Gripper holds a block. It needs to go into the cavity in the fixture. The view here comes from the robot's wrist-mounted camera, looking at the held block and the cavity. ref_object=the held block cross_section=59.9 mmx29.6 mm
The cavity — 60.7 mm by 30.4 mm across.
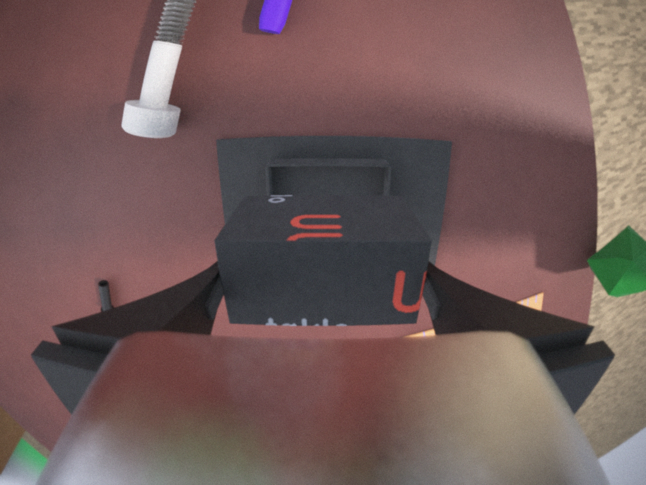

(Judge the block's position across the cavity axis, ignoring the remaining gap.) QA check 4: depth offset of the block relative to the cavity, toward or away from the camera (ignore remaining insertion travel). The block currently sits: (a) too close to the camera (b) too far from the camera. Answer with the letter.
b
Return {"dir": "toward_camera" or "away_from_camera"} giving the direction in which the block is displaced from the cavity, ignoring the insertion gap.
{"dir": "away_from_camera"}
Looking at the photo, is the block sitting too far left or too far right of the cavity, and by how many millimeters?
Too far left, 3 mm
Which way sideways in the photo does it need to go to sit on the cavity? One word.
right
